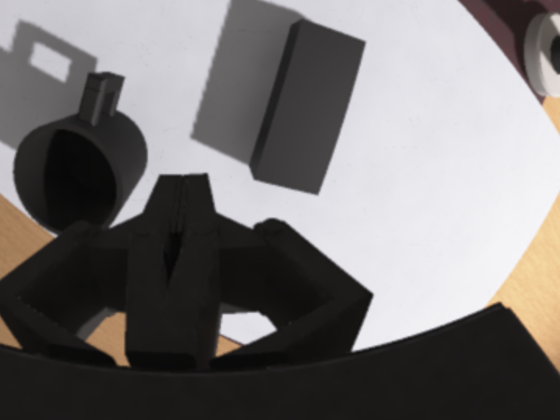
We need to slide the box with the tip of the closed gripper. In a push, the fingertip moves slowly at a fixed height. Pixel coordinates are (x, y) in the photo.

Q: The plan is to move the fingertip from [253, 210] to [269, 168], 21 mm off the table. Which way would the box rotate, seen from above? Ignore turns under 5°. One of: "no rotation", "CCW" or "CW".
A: no rotation
